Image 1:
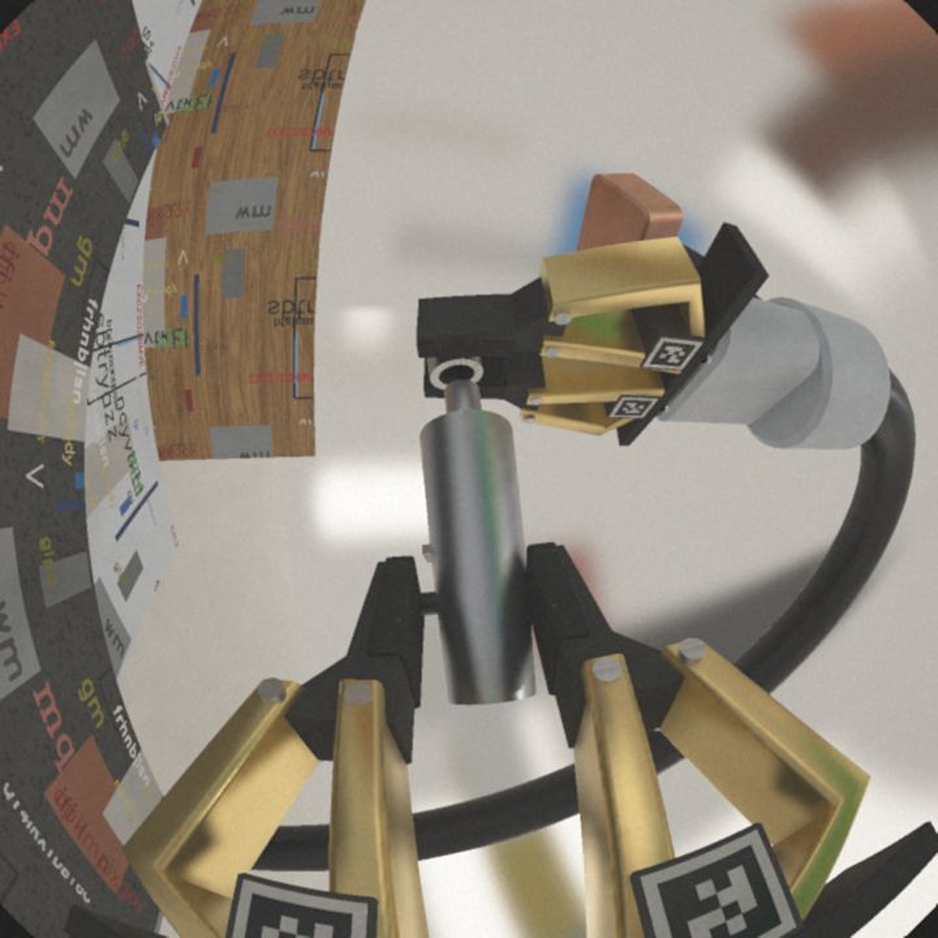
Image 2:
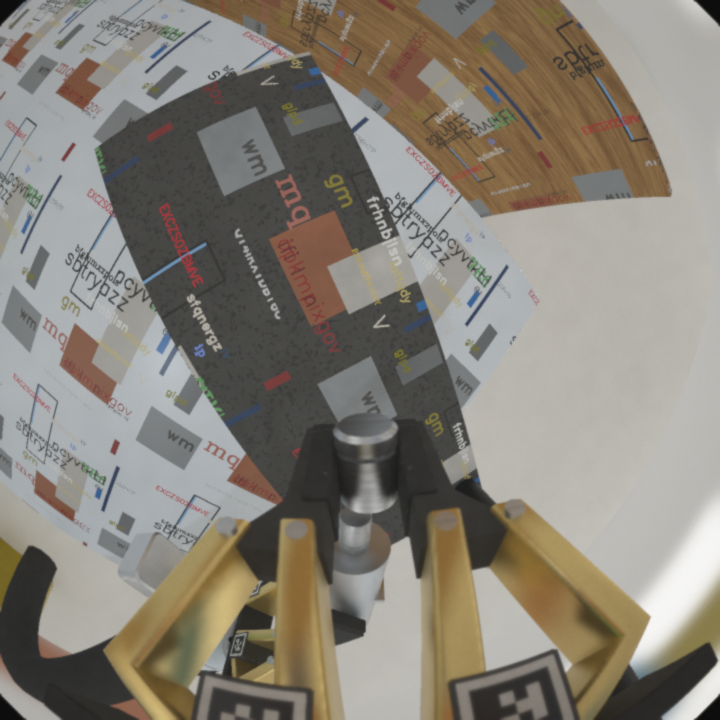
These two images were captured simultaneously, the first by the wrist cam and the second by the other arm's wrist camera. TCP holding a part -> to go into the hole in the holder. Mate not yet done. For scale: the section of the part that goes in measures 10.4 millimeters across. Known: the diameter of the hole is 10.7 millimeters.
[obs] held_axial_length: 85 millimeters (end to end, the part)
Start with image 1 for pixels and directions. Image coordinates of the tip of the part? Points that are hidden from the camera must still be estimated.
[461, 389]

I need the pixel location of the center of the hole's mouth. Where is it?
[456, 375]

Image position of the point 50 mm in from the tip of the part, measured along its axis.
[478, 555]

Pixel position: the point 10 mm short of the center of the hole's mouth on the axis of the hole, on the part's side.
[461, 401]

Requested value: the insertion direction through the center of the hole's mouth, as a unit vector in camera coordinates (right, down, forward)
[-0.17, -0.92, 0.35]

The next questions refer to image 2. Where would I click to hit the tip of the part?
[355, 515]

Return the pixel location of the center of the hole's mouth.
[368, 494]

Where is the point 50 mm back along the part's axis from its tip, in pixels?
[351, 587]

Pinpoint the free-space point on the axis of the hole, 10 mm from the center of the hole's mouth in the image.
[370, 517]

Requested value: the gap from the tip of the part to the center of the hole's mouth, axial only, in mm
8.5 mm

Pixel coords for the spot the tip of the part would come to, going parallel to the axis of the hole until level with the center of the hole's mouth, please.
[353, 495]

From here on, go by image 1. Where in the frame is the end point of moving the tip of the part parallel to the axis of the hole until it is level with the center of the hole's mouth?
[457, 367]

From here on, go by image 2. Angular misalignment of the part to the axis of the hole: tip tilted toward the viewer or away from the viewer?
toward

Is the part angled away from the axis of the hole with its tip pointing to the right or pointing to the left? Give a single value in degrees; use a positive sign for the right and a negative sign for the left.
+5.4

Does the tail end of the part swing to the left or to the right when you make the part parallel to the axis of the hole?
right
